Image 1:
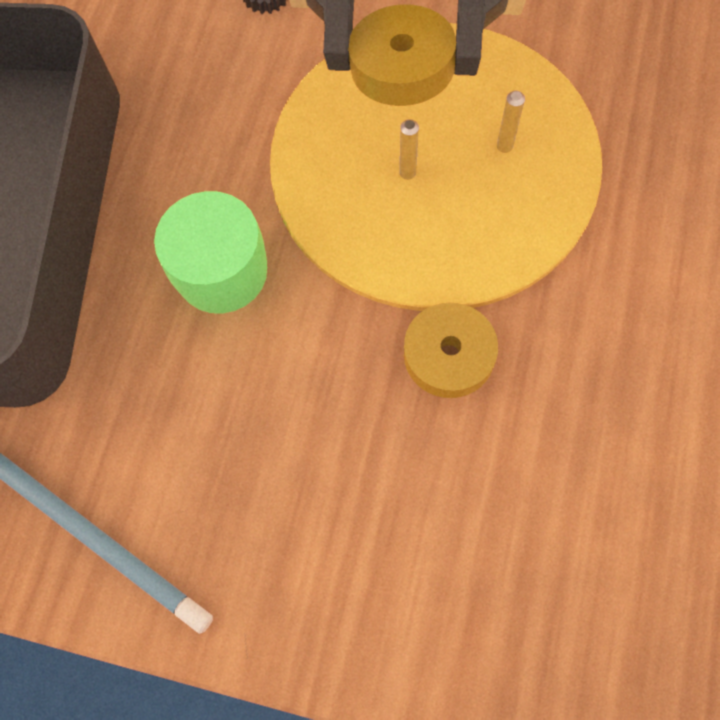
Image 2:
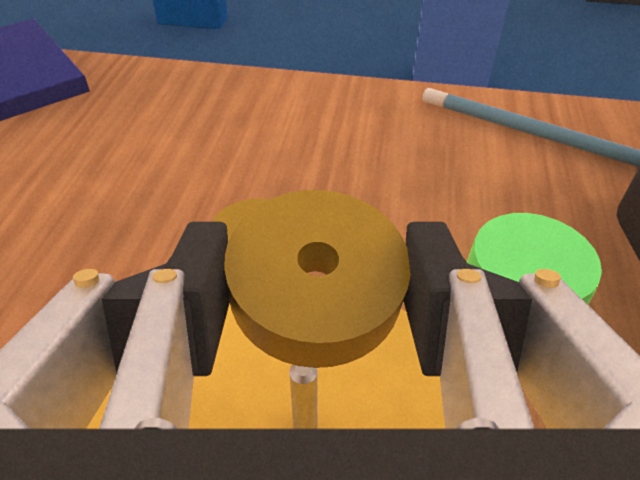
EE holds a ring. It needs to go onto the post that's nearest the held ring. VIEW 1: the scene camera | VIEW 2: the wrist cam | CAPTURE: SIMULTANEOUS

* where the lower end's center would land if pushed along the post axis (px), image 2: [315, 369]
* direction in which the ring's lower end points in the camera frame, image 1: [0.07, 0.43, 0.90]
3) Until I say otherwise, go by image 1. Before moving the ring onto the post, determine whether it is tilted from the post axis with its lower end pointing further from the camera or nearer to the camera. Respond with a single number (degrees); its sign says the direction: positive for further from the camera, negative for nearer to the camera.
-6
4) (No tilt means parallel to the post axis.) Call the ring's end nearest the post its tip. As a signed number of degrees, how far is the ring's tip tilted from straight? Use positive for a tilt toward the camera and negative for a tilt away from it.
+6°
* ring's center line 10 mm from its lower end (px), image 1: [402, 47]
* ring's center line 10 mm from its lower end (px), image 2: [317, 265]
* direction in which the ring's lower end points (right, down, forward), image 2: [-0.05, 0.61, 0.79]
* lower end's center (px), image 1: [402, 66]
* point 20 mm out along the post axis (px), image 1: [410, 97]
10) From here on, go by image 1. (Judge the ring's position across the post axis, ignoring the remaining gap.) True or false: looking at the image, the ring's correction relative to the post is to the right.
True
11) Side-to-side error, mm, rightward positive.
-3.8 mm
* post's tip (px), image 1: [409, 124]
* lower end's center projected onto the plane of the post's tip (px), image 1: [401, 123]
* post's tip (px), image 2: [303, 368]
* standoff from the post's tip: 39.2 mm
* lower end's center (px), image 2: [315, 287]
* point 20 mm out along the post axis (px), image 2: [302, 330]
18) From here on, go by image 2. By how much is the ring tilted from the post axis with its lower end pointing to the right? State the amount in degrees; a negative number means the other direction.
-3
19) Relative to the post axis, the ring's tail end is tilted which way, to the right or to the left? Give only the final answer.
right
